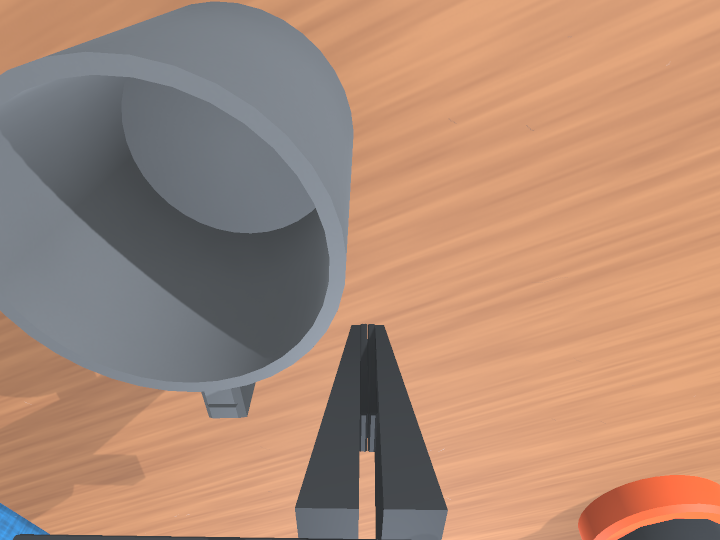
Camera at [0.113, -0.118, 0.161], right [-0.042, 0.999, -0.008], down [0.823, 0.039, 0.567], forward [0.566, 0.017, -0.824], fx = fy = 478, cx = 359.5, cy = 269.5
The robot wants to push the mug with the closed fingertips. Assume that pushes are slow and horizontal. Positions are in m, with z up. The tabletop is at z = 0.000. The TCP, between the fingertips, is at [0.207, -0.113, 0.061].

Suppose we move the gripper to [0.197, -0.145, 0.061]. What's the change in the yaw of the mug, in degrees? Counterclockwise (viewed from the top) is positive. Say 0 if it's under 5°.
-10
